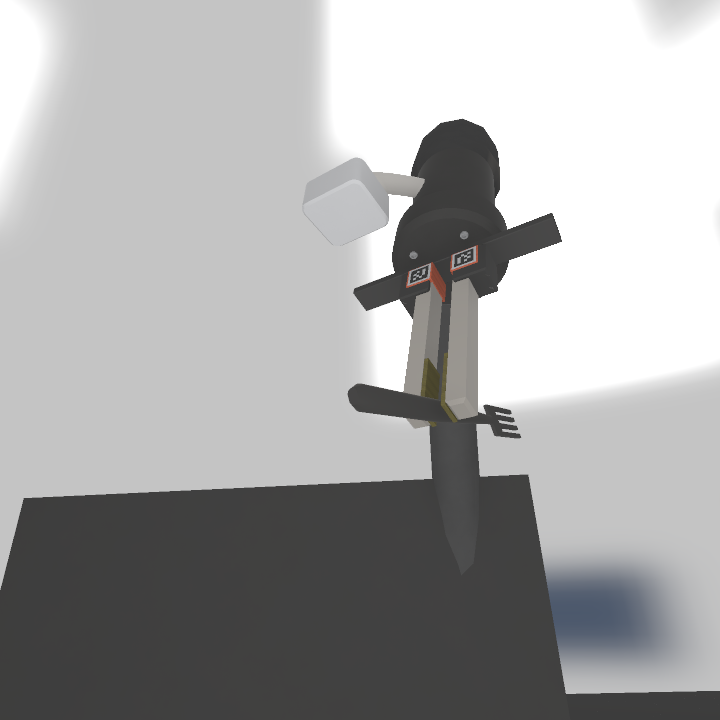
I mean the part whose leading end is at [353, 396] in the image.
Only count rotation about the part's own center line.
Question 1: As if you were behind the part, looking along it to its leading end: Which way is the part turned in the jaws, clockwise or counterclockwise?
clockwise
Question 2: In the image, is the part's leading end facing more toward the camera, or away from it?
toward
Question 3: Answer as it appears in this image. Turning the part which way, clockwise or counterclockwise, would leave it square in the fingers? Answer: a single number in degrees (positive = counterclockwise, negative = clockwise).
-10
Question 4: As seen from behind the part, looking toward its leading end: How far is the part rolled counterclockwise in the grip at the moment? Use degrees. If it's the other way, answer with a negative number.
-10
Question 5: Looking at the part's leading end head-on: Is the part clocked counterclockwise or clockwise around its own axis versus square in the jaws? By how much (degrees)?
10° counterclockwise
